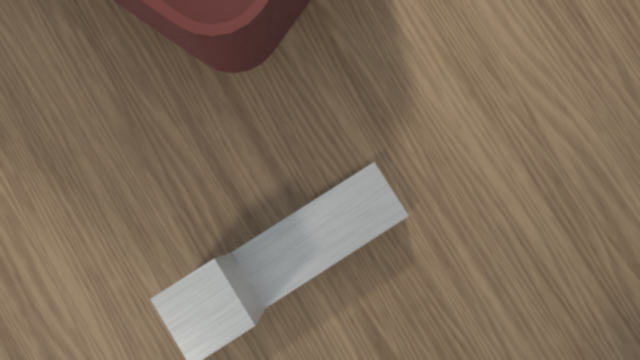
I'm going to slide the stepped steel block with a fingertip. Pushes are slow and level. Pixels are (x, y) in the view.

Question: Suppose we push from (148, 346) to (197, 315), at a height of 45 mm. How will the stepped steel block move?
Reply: It slides along with almost no turn.
